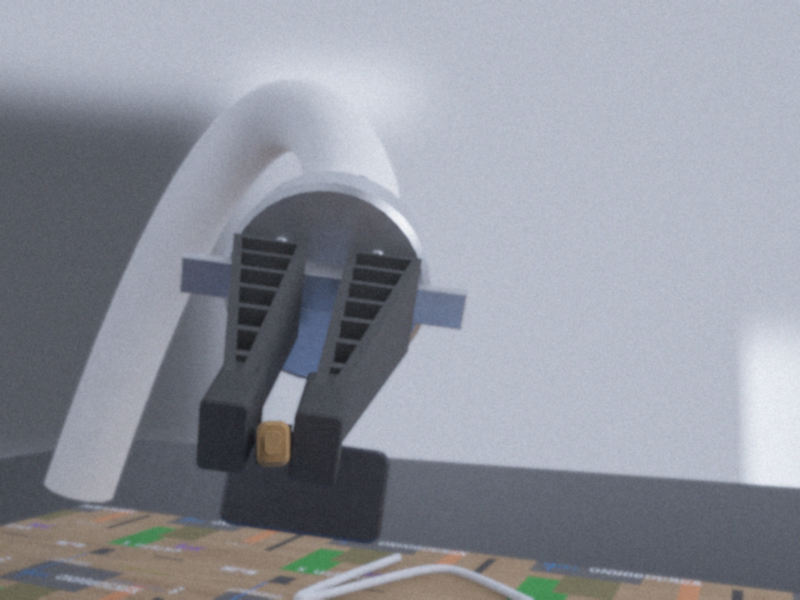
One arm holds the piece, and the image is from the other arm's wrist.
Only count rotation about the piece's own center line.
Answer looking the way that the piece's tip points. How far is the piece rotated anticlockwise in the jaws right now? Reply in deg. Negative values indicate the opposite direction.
-9
